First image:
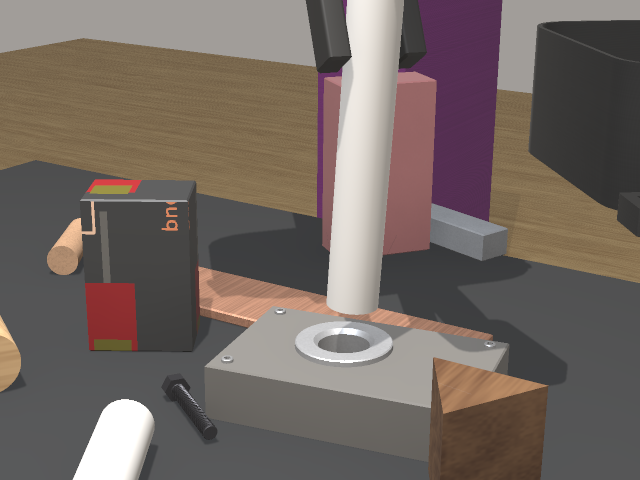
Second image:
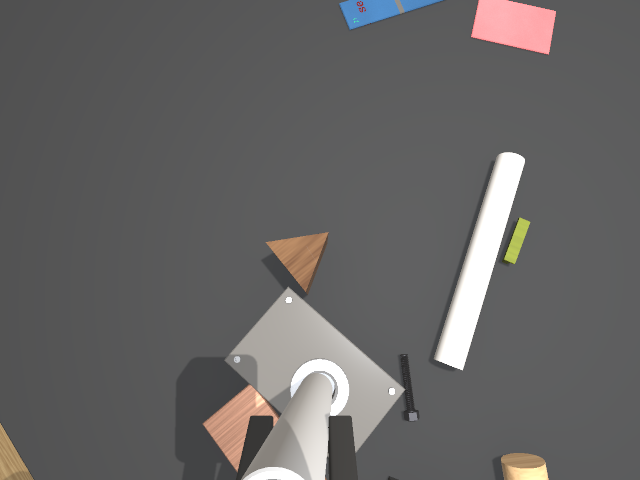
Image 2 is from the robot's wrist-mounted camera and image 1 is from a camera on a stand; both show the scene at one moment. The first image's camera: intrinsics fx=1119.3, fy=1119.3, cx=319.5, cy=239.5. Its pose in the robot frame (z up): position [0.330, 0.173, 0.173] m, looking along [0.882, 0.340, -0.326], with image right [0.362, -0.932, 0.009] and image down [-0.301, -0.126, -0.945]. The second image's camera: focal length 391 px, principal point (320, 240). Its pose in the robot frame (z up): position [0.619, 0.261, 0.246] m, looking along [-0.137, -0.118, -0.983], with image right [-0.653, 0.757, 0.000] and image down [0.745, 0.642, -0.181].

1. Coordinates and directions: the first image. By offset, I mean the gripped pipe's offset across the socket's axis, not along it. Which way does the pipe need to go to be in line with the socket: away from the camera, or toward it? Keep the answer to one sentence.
It needs to go away from the camera.
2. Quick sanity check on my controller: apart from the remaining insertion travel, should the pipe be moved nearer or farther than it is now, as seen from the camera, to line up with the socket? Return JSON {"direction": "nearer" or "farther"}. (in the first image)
{"direction": "farther"}
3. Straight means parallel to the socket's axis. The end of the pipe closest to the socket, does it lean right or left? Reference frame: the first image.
It leans left.
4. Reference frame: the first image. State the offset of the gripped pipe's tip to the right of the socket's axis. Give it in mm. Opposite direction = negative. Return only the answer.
3
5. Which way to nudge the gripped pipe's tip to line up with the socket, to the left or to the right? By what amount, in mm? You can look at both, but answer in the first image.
Left, 3 mm
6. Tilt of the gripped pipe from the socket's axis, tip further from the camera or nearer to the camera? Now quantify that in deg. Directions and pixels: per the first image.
0°
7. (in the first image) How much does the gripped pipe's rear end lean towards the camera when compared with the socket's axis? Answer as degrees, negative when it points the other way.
0
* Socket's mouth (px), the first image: (343, 340)
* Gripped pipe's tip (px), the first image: (352, 304)
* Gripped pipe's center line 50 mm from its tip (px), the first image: (363, 156)
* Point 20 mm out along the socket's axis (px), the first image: (344, 284)
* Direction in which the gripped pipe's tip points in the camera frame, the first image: [-0.06, 0.94, 0.33]
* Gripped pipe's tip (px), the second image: (316, 390)
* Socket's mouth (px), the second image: (319, 389)
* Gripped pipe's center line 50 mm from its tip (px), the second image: (309, 411)
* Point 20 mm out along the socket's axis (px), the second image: (319, 397)
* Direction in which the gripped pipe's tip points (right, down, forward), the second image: [0.05, 0.21, 0.98]
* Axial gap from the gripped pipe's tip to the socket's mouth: 14 mm
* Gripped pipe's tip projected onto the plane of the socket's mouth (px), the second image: (316, 385)
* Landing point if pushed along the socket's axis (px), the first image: (351, 342)
